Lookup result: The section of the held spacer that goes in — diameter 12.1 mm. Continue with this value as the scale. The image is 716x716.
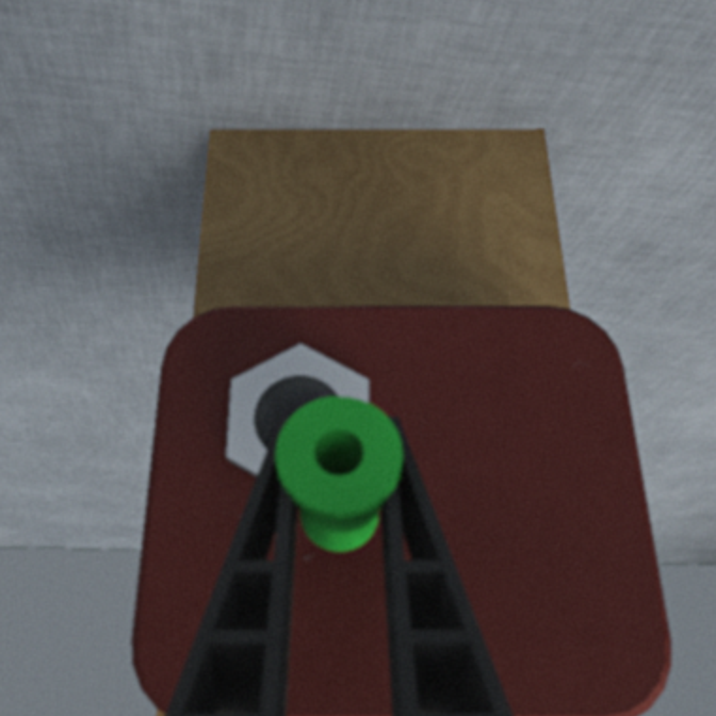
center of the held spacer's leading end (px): [339, 511]
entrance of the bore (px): [298, 417]
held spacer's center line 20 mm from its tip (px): [339, 459]
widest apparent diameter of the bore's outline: 91 px
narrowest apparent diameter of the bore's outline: 86 px
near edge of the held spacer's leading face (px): [343, 550]
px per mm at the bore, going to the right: 6.1
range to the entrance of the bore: 13.0 cm
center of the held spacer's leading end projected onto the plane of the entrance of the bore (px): [339, 515]
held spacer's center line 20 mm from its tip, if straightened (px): [338, 478]

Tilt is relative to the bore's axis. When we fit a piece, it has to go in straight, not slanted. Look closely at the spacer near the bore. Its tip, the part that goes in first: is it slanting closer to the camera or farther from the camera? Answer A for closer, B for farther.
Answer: A

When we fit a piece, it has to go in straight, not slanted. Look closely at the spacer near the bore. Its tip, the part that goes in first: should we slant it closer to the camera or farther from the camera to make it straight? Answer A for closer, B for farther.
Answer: B

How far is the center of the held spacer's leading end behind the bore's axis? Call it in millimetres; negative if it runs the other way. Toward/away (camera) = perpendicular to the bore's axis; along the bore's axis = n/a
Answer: -16.8

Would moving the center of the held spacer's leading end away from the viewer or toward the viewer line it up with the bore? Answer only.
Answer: away
